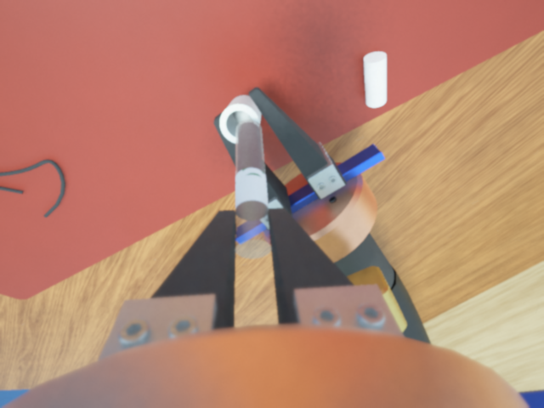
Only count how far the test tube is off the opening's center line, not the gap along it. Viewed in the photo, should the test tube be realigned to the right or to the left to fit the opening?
Left

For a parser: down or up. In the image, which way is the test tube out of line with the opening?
down

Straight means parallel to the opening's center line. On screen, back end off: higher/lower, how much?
Lower, 23°

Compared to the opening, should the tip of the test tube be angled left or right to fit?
Right.
